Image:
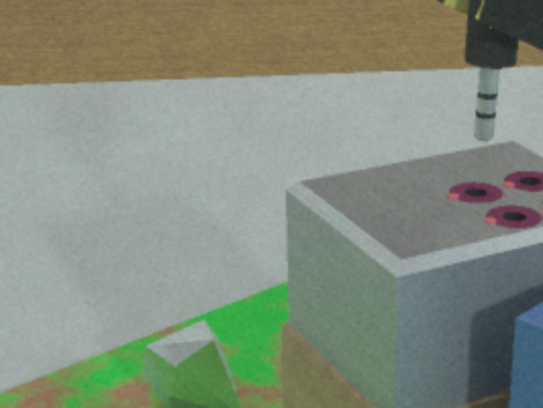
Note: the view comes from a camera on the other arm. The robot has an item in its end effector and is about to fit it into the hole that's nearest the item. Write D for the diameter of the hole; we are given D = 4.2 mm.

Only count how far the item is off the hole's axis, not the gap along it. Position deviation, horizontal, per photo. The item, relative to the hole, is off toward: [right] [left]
Right

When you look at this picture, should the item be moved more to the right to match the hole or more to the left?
left

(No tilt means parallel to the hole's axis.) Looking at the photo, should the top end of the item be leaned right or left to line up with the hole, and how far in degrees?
Left, 2°

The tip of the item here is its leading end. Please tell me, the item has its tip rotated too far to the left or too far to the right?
Too far to the left.
